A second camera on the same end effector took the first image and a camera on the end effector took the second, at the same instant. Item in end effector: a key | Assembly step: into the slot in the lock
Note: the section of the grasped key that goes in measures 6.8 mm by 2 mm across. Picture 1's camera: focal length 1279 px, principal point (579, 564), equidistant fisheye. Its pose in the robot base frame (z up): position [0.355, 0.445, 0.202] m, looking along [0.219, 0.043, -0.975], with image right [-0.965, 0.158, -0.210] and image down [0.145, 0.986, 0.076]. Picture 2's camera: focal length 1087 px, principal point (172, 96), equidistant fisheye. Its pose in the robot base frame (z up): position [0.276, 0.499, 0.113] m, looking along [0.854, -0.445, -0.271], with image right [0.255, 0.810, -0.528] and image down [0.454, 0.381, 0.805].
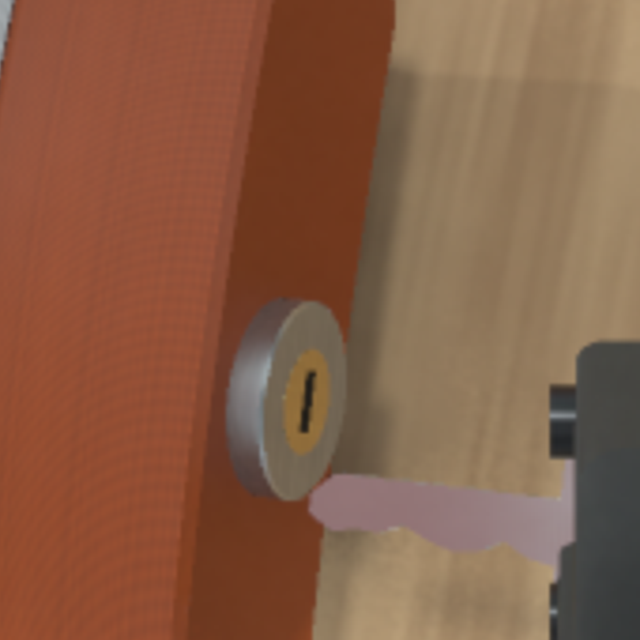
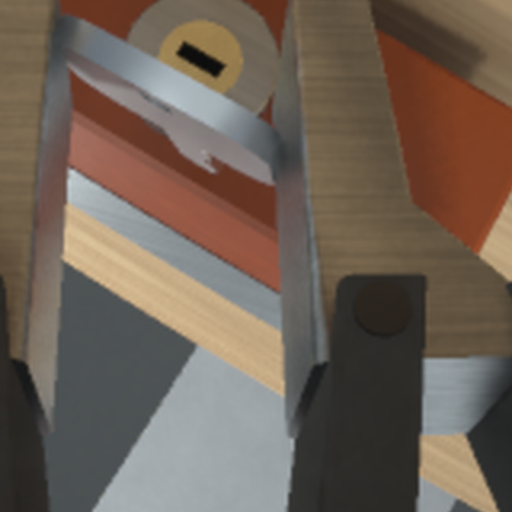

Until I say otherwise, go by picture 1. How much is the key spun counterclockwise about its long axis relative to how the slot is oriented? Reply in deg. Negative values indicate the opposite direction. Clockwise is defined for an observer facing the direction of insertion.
+1.0
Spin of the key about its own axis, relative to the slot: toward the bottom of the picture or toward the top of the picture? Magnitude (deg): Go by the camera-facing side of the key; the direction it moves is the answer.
Down, 1.0 deg
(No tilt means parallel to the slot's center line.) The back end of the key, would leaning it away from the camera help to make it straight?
Yes
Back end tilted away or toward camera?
toward
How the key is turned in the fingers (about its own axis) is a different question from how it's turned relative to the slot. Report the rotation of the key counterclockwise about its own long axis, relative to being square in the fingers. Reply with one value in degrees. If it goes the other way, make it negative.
-29.8
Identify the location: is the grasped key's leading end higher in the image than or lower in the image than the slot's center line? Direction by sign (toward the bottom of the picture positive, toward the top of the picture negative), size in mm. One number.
+11.1
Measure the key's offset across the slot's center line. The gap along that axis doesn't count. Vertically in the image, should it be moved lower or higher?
Higher
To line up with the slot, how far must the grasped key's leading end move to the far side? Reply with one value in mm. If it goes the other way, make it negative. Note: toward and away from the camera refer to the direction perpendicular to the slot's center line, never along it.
+15.0
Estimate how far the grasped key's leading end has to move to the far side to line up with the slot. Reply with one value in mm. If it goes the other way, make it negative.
+15.0
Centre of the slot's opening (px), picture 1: (307, 401)
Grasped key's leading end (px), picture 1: (314, 502)
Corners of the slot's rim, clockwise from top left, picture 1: (306, 369), (315, 371), (308, 433), (298, 432)
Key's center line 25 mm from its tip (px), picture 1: (528, 530)
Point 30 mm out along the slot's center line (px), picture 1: (548, 432)
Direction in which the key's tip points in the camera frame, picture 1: [-0.92, -0.13, 0.36]
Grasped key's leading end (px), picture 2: (207, 161)
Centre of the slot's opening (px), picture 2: (200, 59)
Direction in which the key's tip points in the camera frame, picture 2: [0.12, 0.20, 0.97]
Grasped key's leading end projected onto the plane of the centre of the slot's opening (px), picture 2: (206, 178)
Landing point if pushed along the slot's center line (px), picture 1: (237, 490)
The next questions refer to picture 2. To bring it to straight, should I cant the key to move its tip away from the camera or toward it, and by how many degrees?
Tip toward the camera, 7.6°
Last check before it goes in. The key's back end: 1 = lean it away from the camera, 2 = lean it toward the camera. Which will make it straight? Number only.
1
